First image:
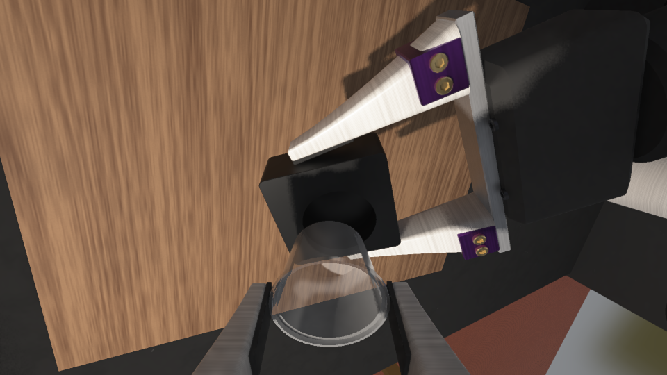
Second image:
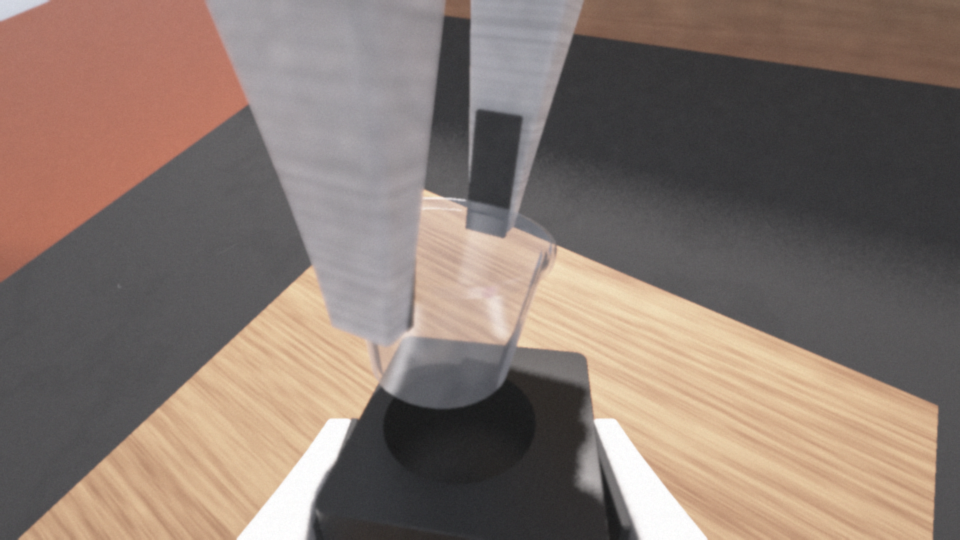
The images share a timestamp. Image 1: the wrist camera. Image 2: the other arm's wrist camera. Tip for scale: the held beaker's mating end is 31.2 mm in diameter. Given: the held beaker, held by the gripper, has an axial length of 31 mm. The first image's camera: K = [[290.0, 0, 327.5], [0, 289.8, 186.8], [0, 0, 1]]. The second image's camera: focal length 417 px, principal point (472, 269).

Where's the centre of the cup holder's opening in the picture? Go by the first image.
(339, 222)

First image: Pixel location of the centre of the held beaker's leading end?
(328, 250)

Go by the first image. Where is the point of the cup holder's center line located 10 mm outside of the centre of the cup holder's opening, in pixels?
(340, 237)

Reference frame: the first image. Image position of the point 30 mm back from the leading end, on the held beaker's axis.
(329, 306)

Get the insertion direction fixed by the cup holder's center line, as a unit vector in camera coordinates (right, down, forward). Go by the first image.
[-0.01, -0.53, 0.84]

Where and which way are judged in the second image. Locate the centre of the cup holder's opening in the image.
(459, 416)

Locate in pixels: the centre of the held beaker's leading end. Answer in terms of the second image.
(440, 356)

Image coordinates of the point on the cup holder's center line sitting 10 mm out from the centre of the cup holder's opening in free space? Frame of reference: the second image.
(459, 381)

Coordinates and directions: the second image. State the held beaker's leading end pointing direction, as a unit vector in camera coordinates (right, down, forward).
[-0.09, 0.88, 0.47]

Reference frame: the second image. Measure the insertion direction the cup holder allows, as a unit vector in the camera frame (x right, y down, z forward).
[0.00, 0.90, 0.44]

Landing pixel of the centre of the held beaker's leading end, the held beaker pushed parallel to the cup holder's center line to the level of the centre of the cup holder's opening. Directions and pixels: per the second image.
(442, 392)

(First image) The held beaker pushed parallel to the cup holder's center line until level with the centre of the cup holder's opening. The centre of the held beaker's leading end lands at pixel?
(328, 234)

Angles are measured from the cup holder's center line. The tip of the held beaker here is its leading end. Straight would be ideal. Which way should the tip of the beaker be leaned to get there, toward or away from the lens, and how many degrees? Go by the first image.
Toward the lens, 6°

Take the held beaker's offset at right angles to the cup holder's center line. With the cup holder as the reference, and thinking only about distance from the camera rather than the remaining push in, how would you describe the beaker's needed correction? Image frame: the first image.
Closer to the camera

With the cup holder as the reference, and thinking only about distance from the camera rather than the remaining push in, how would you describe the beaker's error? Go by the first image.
Further from the camera than the target

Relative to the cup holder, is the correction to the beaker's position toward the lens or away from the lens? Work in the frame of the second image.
Toward the lens

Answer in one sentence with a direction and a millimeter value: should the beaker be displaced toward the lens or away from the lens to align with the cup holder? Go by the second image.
It should be displaced 7.8 mm toward the lens.

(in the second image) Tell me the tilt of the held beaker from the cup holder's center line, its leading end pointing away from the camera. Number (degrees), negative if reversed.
2

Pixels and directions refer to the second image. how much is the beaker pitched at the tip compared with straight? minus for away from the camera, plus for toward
-2°
